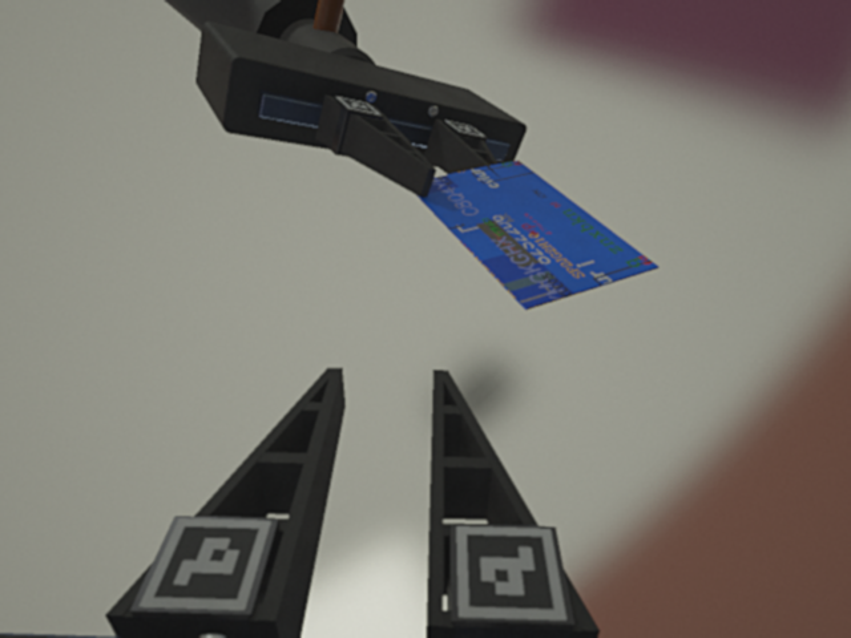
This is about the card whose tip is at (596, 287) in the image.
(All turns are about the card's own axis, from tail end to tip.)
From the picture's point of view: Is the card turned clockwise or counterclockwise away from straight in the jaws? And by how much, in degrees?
counterclockwise, 19 degrees
